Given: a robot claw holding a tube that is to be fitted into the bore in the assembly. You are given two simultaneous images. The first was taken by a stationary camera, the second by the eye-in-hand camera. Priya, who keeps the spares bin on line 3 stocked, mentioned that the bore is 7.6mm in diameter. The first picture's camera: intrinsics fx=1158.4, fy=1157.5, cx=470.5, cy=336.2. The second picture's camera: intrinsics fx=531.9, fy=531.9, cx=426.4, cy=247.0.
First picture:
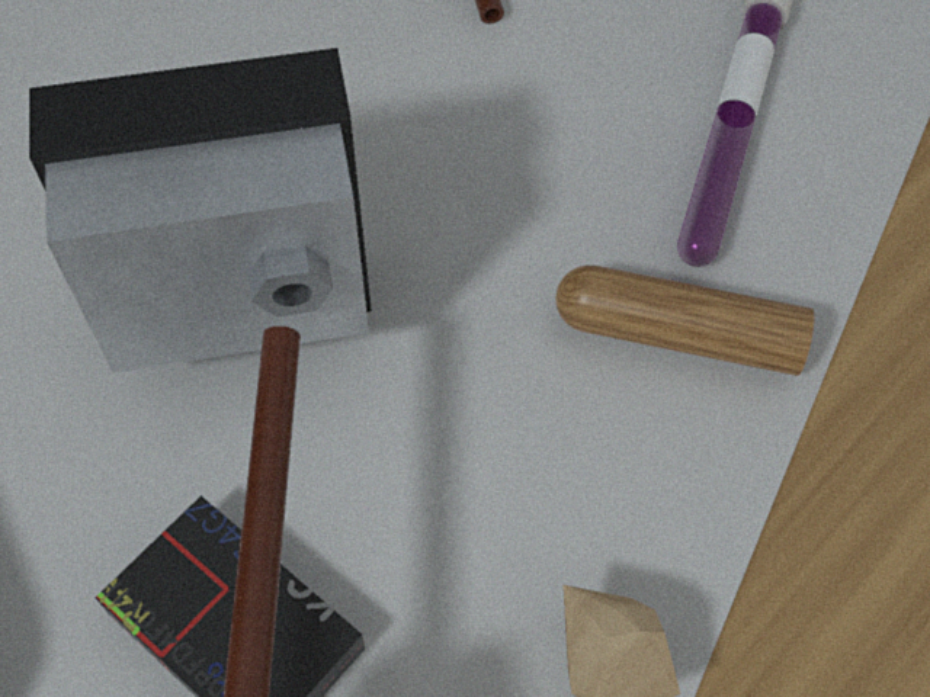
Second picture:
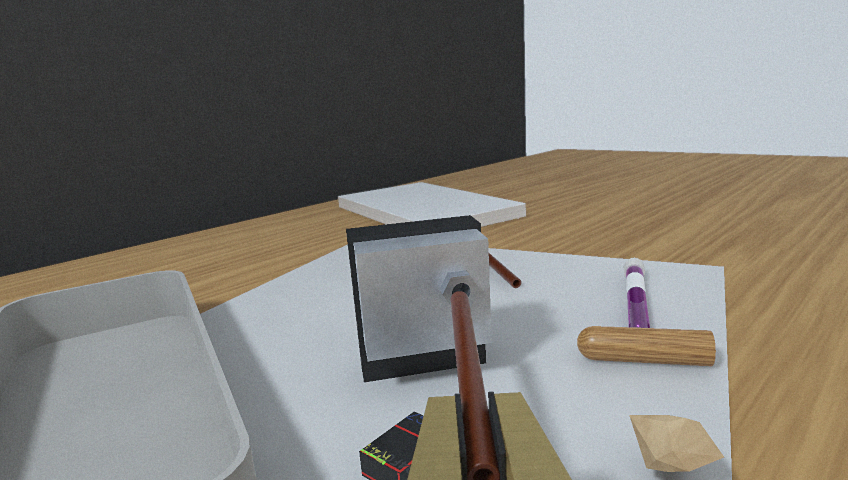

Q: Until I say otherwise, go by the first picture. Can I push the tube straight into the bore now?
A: Not yet. Tilt the tube's back end 11 deg right, pivoting on its tip. Move the tube 3 mm right. Then slide it straight in.
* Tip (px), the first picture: (281, 335)
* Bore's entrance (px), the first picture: (292, 295)
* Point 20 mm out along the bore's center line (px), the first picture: (305, 386)
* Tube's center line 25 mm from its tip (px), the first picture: (269, 460)
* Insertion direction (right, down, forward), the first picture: [-0.19, -0.84, 0.50]
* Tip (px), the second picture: (459, 299)
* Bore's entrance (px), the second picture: (461, 292)
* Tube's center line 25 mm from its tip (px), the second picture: (463, 328)
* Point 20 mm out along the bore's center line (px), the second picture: (475, 310)
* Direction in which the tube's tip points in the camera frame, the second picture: [0.01, -0.29, 0.96]
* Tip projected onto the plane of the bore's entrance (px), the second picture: (454, 291)
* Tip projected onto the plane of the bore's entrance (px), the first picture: (276, 296)

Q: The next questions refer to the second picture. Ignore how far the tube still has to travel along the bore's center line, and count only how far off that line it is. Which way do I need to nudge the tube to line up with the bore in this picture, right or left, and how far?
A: Right, 3 mm

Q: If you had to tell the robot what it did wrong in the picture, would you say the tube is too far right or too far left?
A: I'd say it's too far left.
